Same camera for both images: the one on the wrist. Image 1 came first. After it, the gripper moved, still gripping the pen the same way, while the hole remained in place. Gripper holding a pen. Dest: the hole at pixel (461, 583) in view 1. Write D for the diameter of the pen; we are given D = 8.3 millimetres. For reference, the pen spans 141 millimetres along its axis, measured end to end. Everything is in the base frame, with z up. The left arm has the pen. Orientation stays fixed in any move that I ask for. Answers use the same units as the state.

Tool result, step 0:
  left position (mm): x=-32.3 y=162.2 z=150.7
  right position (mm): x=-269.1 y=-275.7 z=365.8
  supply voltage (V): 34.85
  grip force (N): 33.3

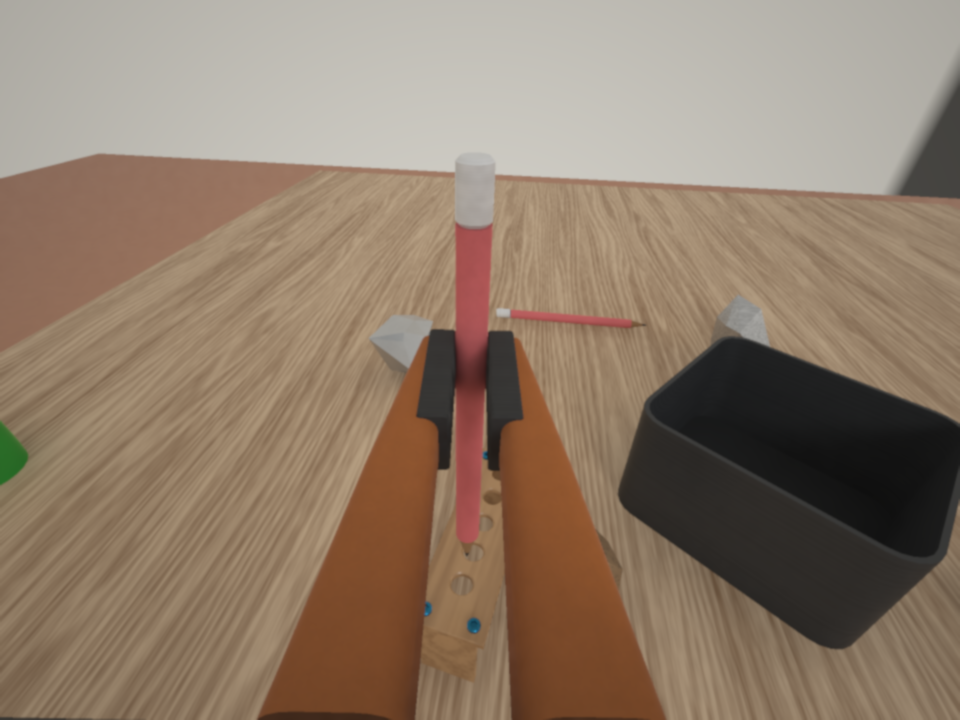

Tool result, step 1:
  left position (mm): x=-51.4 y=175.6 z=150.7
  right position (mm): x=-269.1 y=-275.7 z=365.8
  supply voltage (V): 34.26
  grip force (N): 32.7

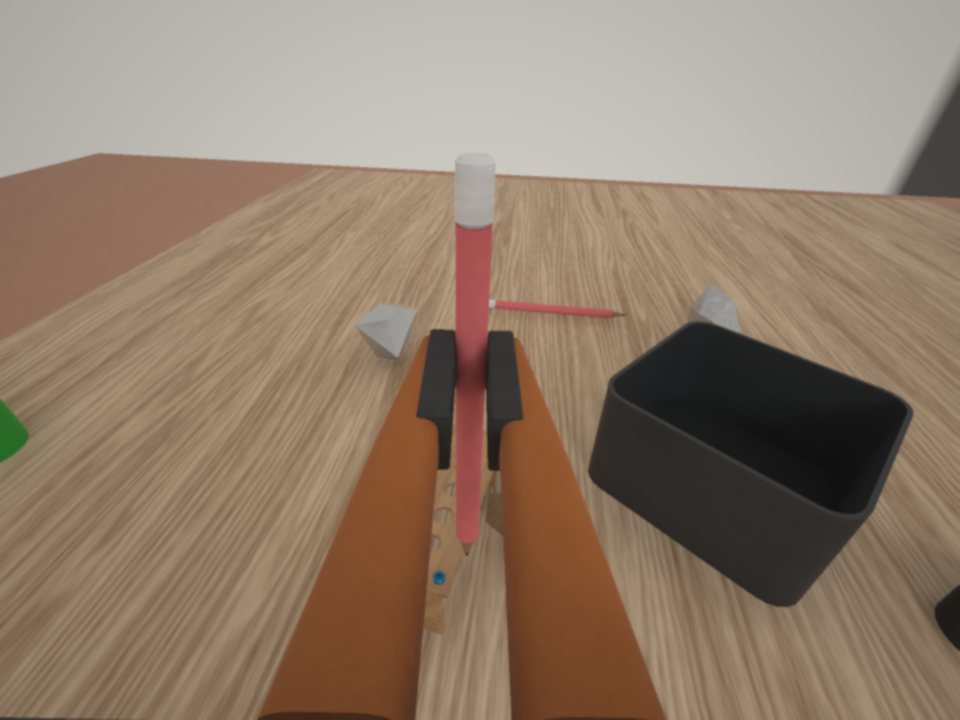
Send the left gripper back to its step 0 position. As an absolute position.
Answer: x=-32.3 y=162.2 z=150.7
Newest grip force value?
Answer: 32.7 N
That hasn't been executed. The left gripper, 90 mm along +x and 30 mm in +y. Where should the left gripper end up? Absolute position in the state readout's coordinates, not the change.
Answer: x=38.6 y=205.6 z=150.7
